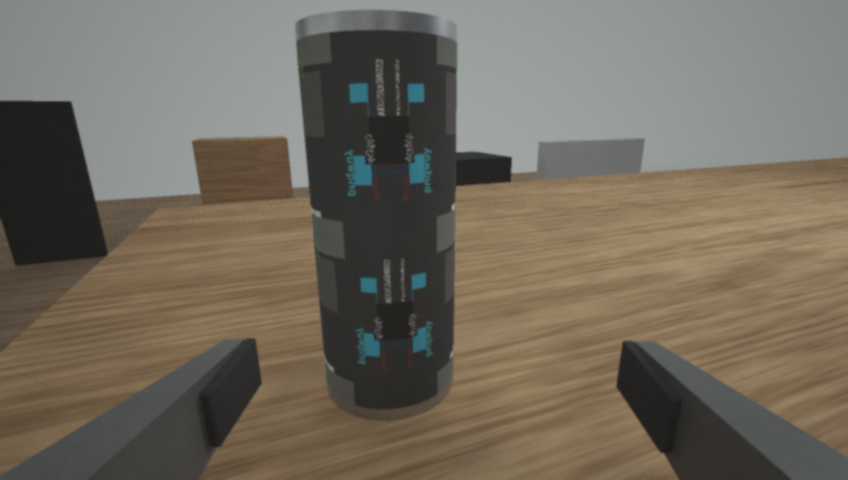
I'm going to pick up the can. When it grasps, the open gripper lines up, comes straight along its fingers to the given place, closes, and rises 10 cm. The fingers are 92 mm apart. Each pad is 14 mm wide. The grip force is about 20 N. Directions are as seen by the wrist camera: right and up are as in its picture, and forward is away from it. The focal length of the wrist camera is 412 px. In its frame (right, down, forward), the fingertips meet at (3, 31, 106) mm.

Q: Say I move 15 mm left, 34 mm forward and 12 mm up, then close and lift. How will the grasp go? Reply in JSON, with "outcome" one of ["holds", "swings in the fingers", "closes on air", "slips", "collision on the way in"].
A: {"outcome": "slips"}

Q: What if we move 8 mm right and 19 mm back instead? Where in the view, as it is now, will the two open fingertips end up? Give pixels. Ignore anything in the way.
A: (260, 386) and (699, 390)

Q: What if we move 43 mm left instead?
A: (93, 360) and (447, 363)

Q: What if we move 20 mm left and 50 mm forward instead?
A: (260, 322) and (502, 323)

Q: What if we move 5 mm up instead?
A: (259, 342) and (618, 344)

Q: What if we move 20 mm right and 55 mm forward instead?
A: (366, 319) and (603, 320)

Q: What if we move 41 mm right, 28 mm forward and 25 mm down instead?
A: (418, 411) and (704, 414)

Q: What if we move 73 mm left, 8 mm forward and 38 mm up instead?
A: (8, 215) and (336, 214)
